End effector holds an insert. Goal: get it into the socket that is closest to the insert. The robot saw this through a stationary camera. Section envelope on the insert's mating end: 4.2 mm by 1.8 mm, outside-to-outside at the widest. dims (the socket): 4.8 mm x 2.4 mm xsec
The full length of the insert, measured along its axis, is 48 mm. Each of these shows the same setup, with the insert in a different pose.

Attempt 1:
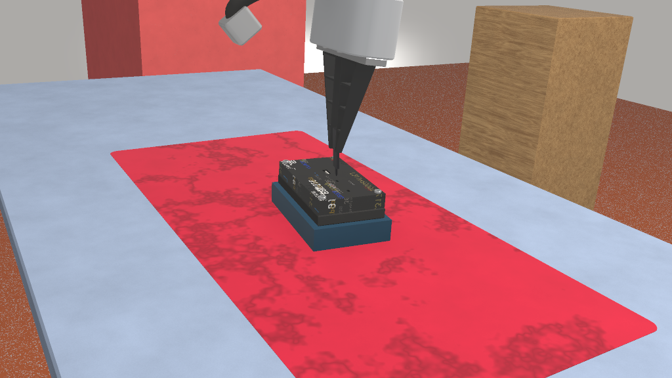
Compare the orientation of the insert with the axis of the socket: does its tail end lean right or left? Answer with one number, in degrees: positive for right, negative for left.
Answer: -3
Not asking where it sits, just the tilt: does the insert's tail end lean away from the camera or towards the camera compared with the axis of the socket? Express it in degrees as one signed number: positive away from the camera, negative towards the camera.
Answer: -7
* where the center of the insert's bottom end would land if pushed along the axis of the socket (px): [335, 181]
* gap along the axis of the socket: 5.8 mm

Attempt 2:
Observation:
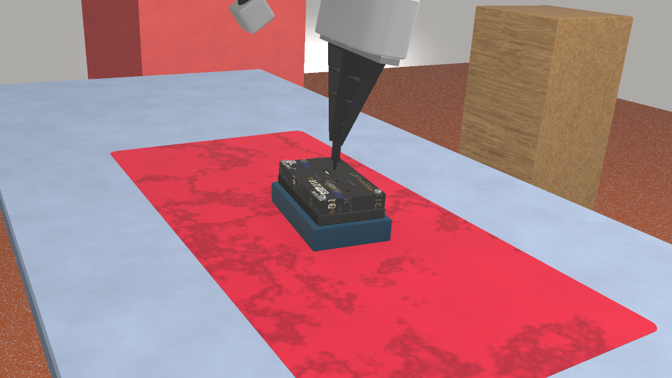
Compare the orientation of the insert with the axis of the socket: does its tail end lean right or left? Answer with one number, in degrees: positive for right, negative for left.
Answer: 2
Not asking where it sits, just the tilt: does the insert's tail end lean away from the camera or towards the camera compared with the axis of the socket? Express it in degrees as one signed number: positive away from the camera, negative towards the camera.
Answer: -1
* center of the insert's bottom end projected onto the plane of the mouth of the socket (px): [333, 181]
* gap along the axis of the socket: 11.6 mm

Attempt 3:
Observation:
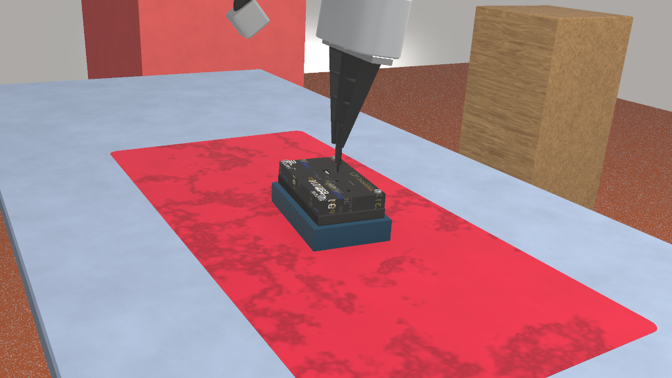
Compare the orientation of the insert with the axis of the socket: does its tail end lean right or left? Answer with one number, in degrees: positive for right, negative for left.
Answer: 0
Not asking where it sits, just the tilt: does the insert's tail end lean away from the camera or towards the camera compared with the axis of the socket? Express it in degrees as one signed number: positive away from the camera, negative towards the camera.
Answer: 0
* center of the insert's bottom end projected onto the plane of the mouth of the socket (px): [337, 180]
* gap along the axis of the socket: 8.6 mm

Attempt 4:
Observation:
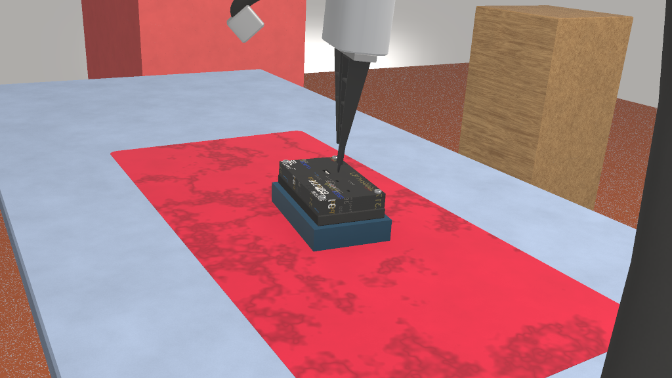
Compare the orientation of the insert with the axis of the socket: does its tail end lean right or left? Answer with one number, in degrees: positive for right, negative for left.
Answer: 6
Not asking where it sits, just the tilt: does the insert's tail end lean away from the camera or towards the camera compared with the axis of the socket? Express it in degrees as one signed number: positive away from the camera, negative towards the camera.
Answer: 2
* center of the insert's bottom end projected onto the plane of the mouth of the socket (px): [337, 179]
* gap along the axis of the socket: 7.4 mm

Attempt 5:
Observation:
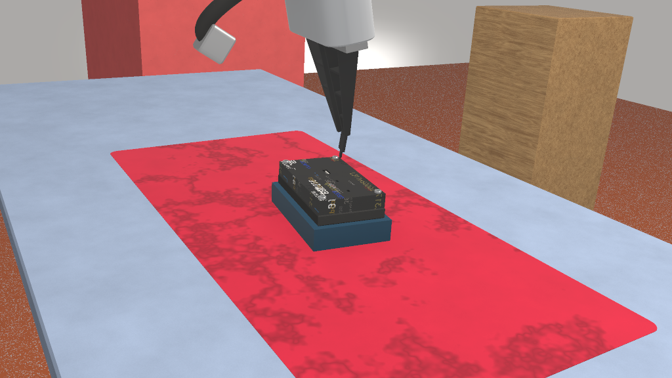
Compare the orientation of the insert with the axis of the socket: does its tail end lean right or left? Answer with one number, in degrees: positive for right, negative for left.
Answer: 6
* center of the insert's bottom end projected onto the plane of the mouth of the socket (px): [338, 180]
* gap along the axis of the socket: 23.4 mm

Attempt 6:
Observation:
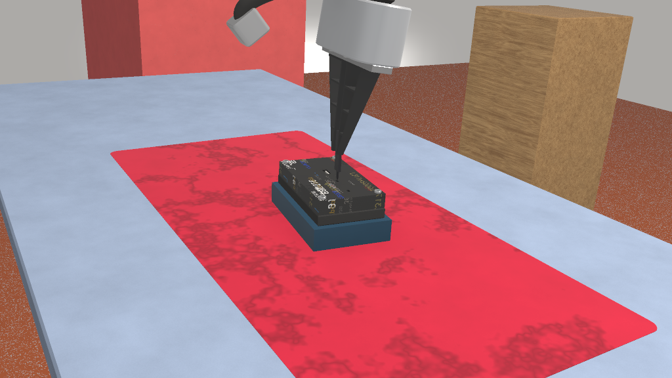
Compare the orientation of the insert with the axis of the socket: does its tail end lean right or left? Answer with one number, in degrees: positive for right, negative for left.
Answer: 0
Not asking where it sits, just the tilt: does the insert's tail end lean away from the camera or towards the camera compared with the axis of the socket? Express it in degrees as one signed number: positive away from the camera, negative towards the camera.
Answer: 0
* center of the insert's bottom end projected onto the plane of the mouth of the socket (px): [336, 180]
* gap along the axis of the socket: 1.7 mm

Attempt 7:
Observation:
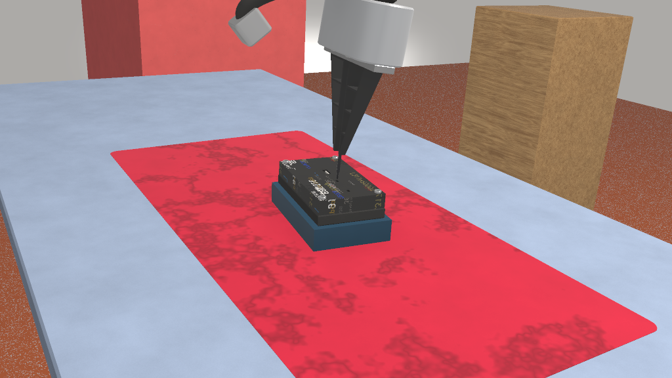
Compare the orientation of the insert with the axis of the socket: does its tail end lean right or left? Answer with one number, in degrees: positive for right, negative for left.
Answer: 3
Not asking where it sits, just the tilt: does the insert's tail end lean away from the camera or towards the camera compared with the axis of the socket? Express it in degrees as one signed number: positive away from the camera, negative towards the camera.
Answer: -2
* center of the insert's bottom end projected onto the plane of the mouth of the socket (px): [337, 180]
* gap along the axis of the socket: 2.1 mm

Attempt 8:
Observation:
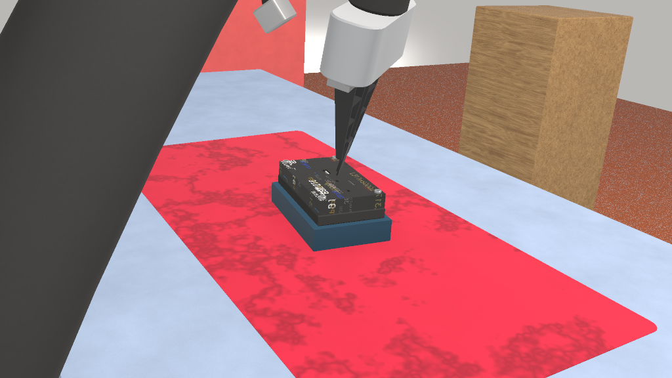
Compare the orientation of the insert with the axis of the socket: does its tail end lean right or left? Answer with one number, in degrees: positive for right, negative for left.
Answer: 12
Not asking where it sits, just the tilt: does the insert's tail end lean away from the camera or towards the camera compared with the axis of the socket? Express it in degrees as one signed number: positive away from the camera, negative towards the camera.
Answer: -26
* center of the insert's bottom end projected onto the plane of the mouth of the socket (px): [336, 181]
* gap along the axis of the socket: 6.2 mm
